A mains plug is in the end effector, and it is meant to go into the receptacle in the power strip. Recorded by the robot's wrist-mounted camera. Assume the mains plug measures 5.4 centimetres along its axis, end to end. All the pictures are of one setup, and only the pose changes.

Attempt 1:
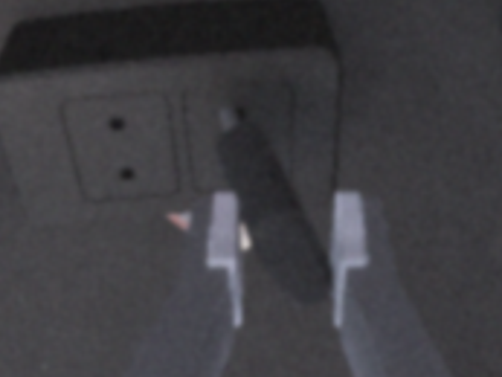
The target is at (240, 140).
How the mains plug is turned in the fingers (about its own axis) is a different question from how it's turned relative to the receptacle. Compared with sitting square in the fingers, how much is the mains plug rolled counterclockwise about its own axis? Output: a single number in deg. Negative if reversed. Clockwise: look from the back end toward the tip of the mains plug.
21
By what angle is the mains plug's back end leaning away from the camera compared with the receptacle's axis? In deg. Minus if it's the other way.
-2
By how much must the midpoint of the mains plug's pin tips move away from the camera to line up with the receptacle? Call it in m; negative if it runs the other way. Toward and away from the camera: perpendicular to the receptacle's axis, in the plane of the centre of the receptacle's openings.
0.0041
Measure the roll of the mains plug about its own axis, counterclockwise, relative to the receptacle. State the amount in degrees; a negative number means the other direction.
21
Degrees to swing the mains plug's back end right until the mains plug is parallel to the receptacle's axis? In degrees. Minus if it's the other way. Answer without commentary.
-11
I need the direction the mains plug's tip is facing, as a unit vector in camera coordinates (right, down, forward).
[-0.30, -0.67, 0.68]

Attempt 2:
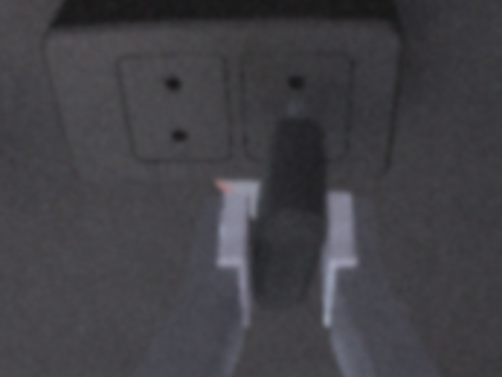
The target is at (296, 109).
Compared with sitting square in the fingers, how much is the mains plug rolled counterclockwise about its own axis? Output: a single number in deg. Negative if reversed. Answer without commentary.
-11
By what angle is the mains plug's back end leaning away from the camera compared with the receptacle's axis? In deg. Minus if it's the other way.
-2
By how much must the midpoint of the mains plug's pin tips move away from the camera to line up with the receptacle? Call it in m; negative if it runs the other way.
-0.0033
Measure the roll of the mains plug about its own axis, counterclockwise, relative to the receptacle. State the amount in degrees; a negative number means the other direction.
-11
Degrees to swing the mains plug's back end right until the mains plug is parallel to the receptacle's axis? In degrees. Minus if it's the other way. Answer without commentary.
1
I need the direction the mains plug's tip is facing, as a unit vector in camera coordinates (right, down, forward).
[0.02, -0.72, 0.70]

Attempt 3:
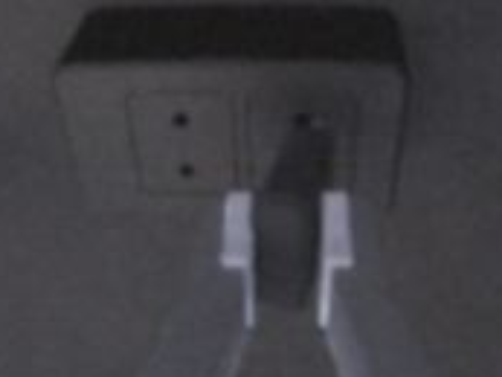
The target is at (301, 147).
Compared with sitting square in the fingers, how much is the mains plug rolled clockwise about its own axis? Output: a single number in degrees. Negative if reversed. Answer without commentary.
1
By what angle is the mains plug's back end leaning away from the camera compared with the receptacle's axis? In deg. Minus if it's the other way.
-12
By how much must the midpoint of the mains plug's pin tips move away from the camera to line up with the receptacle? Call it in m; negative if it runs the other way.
-0.0001
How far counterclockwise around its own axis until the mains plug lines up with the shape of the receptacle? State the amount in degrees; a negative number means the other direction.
0
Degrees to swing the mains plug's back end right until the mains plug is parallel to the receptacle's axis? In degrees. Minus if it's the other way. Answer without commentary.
10
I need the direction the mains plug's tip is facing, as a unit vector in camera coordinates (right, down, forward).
[0.20, -0.57, 0.80]

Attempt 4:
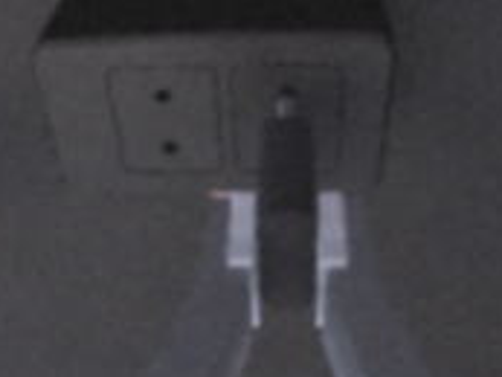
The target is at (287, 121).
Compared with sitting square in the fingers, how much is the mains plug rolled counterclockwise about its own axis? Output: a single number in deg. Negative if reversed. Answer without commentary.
0
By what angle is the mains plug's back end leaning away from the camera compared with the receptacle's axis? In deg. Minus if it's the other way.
0
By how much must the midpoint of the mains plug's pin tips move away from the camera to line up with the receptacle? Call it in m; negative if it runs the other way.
0.0000
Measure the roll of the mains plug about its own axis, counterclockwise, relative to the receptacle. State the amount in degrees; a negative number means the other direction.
0
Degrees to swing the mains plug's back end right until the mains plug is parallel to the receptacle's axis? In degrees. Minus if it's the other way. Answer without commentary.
0
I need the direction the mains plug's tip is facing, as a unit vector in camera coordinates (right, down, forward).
[0.00, -0.74, 0.67]

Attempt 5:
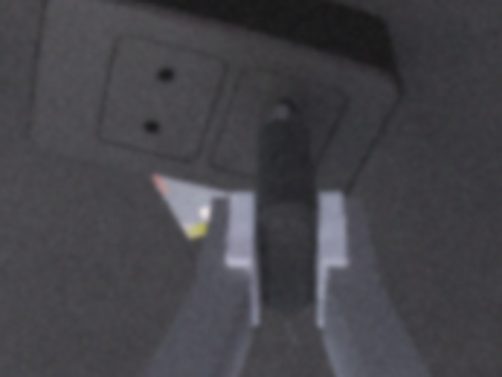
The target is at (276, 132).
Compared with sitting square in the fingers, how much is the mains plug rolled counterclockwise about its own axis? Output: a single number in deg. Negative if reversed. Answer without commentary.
0
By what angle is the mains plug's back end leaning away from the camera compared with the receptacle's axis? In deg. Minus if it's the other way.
-6
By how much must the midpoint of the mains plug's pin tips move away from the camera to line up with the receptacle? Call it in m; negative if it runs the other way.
-0.0007
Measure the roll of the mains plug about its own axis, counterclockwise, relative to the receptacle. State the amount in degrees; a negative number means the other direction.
19
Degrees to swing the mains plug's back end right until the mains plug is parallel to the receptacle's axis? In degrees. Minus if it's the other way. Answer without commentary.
-2
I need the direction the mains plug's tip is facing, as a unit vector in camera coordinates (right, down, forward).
[-0.03, -0.67, 0.74]

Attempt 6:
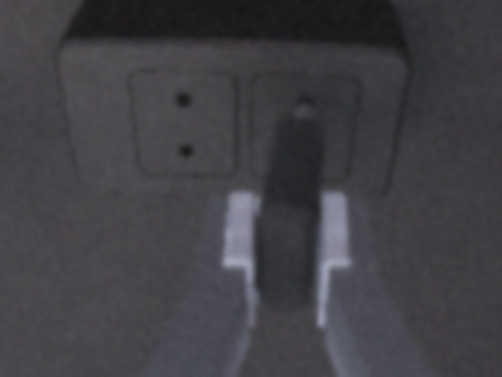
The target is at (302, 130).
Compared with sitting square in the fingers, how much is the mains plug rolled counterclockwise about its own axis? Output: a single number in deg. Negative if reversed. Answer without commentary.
-2
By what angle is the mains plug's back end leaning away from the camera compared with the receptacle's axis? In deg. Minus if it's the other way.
-3
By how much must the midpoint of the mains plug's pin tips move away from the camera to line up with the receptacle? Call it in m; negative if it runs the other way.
0.0026
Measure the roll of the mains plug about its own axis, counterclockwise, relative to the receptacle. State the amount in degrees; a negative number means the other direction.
1
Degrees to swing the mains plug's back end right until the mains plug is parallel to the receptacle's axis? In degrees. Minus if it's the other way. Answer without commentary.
6
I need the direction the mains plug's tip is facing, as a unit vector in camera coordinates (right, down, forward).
[0.10, -0.69, 0.72]

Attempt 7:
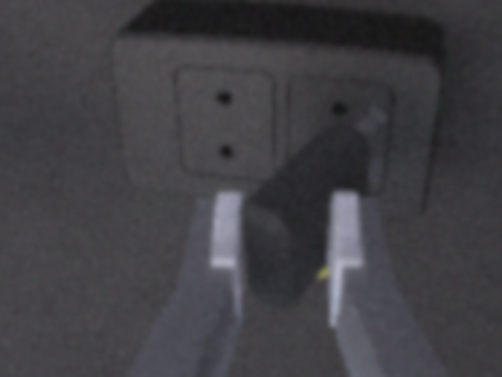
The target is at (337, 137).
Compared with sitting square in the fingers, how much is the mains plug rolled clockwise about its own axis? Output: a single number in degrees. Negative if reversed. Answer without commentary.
-4
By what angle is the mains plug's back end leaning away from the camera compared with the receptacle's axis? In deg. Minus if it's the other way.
13
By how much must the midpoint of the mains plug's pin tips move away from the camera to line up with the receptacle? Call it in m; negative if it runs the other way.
0.0097
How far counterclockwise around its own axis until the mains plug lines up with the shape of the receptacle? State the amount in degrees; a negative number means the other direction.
0
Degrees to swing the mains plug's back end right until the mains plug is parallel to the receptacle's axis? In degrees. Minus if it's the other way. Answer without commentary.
23
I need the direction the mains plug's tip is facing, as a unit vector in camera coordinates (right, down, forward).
[0.57, -0.63, 0.52]

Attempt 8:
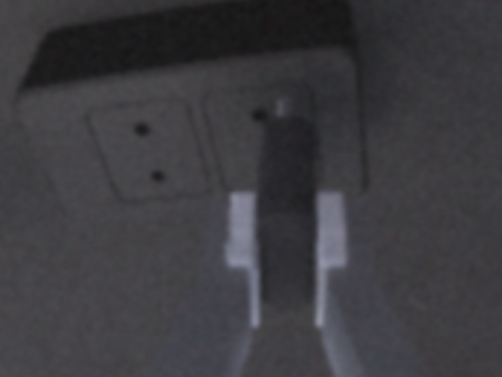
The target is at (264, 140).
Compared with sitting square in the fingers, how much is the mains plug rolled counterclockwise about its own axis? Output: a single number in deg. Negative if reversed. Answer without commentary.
0
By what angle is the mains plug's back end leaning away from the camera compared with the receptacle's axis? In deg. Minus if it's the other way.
-2
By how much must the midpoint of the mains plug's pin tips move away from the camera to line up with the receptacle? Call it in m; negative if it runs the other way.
0.0070
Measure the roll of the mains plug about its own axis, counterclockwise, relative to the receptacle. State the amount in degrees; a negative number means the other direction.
-7
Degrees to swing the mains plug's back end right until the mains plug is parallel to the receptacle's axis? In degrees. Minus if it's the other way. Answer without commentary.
1
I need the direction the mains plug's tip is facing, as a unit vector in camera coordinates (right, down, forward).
[0.00, -0.74, 0.67]
